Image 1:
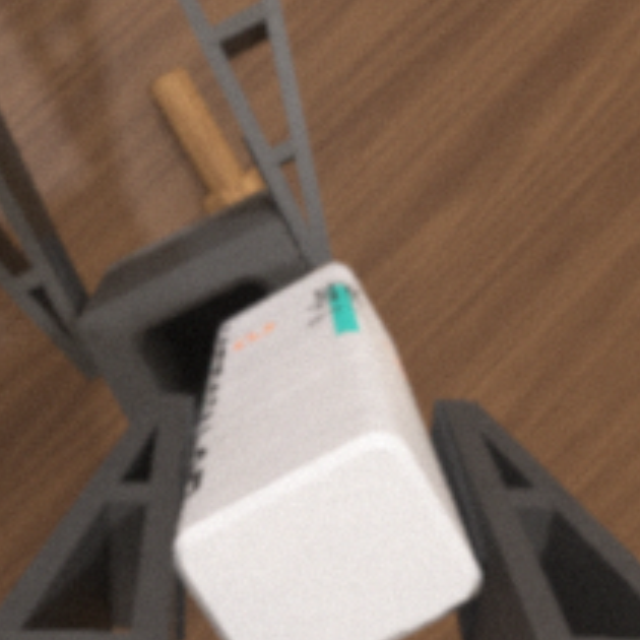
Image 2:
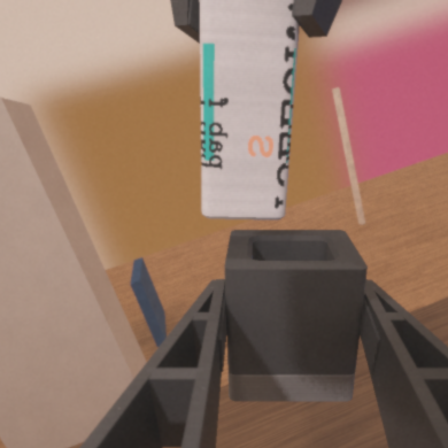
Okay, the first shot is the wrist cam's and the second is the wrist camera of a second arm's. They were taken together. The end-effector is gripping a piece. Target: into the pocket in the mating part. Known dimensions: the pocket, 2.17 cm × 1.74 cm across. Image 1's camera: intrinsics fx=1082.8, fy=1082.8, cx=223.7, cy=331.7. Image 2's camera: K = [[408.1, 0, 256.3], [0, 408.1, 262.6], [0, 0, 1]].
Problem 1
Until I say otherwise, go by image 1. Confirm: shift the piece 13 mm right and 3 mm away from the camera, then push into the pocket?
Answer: No. That move goes the wrong way. Swing the piece's tail end 3 degrees right, pivoting on its tip. Twist it 4 degrees clockwise, as seen from its tail end. Move the piece 13 mm left and 3 mm away from the camera. Then slide it straight in.
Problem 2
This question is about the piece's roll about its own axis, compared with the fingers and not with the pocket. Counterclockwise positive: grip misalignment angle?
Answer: +32°
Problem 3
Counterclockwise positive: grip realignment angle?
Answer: -32°
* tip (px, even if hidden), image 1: (306, 342)
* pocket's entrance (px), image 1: (220, 357)
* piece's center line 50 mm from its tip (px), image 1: (317, 475)
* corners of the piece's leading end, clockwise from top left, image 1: (221, 331), (339, 264), (391, 353), (274, 417)
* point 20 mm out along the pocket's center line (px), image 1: (219, 398)
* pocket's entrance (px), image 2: (291, 247)
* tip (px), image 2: (242, 210)
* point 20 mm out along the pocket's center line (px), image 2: (294, 173)
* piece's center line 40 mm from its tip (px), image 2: (248, 40)
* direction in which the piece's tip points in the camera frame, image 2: [-0.04, 0.91, 0.41]
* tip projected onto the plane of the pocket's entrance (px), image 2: (243, 245)
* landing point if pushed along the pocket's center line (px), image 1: (301, 325)
